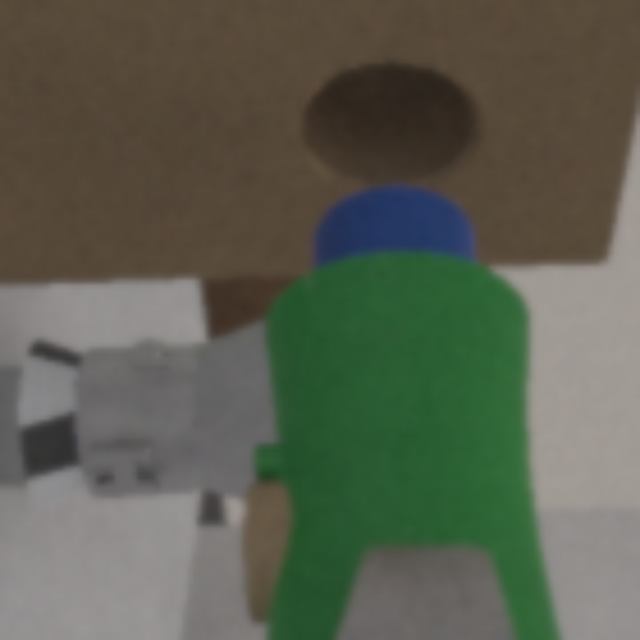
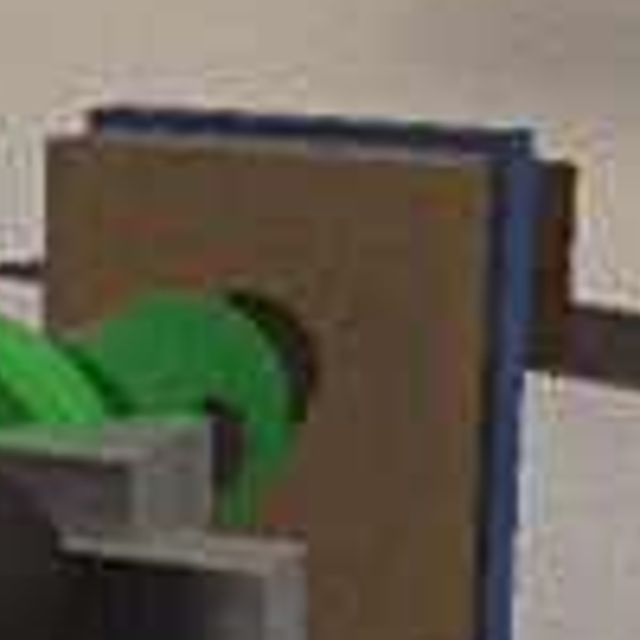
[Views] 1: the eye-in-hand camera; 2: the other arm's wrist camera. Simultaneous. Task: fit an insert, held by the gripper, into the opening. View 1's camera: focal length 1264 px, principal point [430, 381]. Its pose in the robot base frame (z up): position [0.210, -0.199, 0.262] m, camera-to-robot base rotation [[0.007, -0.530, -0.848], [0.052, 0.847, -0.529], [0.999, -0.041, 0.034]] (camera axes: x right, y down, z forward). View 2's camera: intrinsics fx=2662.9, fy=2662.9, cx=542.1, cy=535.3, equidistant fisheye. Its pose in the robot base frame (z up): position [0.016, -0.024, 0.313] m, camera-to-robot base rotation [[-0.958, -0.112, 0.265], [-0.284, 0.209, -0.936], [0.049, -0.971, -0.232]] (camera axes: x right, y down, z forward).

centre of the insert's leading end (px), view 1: [393, 236]
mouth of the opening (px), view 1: [388, 133]
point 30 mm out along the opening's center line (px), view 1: [401, 409]
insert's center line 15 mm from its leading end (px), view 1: [400, 377]
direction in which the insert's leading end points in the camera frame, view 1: [-0.05, -0.85, 0.53]
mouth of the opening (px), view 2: [246, 370]
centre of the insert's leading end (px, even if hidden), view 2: [223, 387]
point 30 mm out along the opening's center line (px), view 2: [125, 418]
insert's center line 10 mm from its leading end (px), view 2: [184, 403]
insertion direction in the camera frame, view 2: [0.28, -0.21, 0.94]
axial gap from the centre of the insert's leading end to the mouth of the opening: 10.7 mm
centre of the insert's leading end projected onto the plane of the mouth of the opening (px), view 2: [263, 371]
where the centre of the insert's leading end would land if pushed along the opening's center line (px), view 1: [389, 147]
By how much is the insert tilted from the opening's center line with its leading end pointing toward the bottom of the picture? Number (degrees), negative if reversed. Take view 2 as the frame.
0
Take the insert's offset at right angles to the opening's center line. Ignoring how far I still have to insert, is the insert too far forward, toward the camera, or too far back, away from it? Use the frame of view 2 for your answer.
It's too far forward.
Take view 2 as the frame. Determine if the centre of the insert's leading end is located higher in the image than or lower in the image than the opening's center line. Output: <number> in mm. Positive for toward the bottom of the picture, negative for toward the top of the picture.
0.8
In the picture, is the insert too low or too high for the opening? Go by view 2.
It's too low in the picture.
